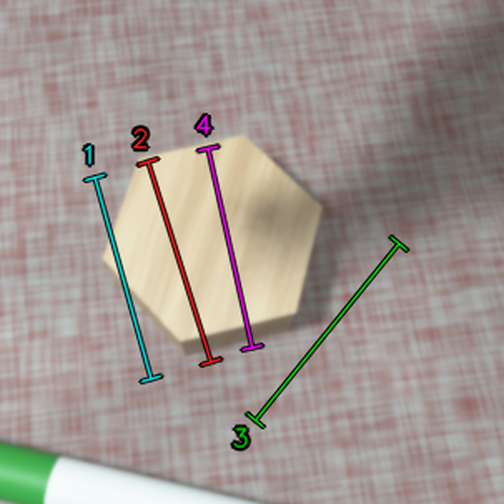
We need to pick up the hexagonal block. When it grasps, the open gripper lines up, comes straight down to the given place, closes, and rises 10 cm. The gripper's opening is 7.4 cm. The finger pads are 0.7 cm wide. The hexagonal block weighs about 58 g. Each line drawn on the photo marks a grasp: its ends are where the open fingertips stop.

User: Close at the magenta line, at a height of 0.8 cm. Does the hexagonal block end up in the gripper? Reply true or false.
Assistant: true
